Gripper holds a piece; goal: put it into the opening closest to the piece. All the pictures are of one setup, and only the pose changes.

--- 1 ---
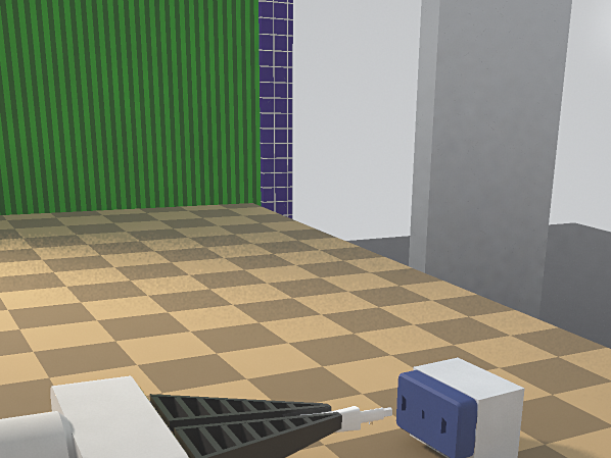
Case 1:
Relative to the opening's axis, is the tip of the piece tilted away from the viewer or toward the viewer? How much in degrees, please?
Toward, 7°

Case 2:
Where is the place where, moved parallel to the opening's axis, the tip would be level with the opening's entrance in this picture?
(420, 404)

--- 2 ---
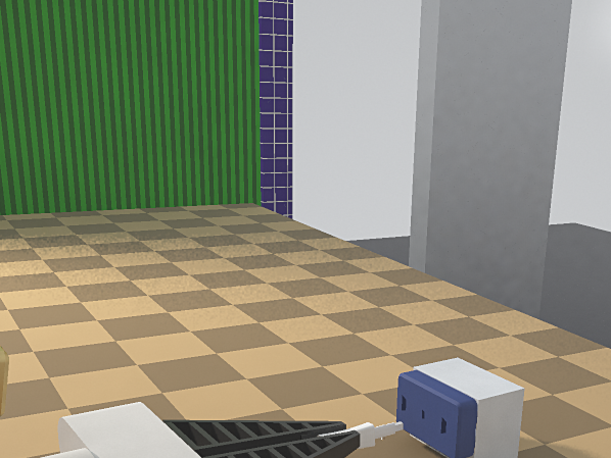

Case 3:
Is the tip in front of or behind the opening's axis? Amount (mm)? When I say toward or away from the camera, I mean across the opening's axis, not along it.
Behind, 3.8 mm

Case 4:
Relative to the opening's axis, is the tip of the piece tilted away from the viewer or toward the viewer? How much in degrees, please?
0°

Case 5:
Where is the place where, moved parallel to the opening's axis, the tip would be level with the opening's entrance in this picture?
(420, 421)

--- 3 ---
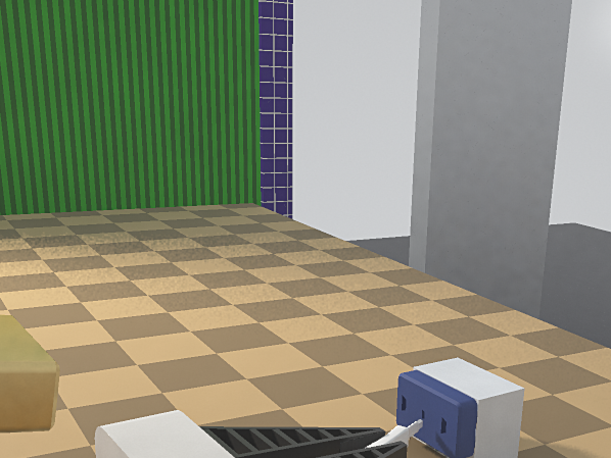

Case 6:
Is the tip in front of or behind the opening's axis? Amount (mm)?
In front, 2.3 mm

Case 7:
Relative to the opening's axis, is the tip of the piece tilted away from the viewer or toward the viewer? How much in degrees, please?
Away, 20°

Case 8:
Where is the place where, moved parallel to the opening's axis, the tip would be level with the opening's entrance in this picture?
(427, 421)

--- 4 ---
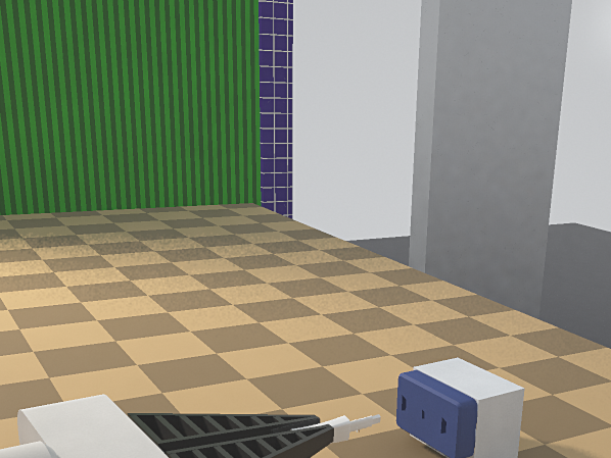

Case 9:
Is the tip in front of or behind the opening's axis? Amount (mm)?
In front, 4.1 mm

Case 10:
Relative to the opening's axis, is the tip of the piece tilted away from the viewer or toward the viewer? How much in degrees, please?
Toward, 2°

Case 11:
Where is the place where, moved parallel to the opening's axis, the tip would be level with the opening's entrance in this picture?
(426, 407)
